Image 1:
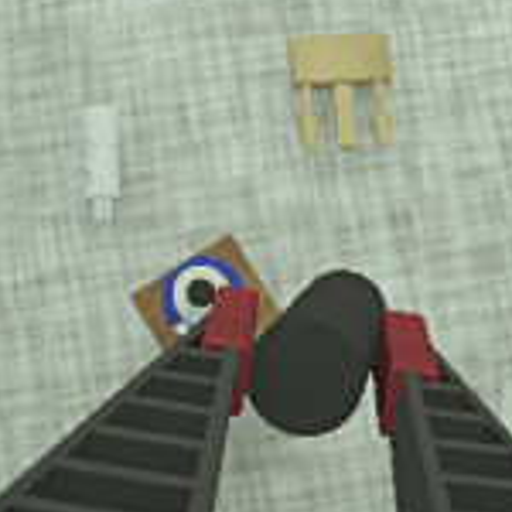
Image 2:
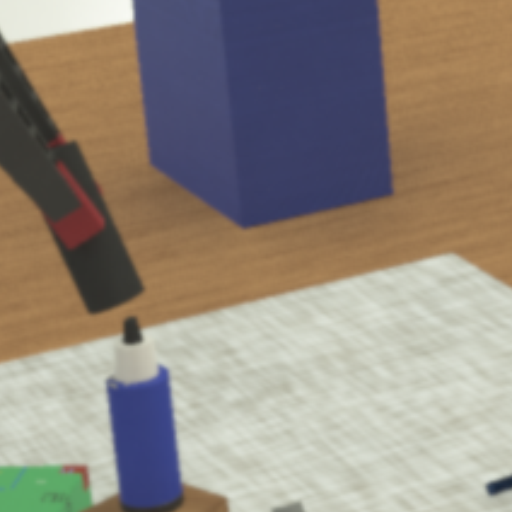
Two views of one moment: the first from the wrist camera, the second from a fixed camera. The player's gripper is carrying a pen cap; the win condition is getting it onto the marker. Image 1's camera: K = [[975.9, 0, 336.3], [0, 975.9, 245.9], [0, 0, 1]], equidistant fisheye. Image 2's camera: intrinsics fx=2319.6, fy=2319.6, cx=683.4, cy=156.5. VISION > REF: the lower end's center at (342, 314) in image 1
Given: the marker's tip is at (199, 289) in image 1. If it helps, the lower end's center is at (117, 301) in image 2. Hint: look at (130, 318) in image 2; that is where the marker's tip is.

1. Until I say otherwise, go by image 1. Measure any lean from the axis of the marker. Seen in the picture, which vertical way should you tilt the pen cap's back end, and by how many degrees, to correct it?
Up, 16.0°
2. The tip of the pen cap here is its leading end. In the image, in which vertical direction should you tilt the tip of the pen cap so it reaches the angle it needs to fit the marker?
Down
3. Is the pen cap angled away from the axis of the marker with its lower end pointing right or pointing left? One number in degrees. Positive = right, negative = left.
+11.9
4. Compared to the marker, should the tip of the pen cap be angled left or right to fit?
Left.
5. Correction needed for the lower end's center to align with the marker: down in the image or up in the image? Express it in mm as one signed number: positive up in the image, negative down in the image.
+6.0
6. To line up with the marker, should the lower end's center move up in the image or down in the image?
up
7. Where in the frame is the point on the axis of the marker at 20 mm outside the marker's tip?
(193, 276)
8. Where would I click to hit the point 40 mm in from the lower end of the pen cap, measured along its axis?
(308, 371)
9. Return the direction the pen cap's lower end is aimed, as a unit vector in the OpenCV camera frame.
[0.12, -0.12, 0.98]
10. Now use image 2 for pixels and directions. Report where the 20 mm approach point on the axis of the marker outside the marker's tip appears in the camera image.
(122, 252)
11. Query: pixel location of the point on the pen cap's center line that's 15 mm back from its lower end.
(93, 251)
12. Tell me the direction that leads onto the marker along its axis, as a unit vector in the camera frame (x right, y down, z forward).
[0.04, 0.95, 0.31]
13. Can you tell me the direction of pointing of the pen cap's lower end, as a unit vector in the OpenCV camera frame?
[0.37, 0.91, 0.20]
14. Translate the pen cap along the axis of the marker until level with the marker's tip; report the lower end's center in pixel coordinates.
(123, 355)
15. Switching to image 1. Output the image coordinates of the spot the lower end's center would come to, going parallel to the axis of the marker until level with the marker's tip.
(334, 321)
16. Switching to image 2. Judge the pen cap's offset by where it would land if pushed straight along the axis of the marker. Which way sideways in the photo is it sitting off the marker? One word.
left
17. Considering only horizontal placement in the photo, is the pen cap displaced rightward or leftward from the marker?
It's displaced leftward.
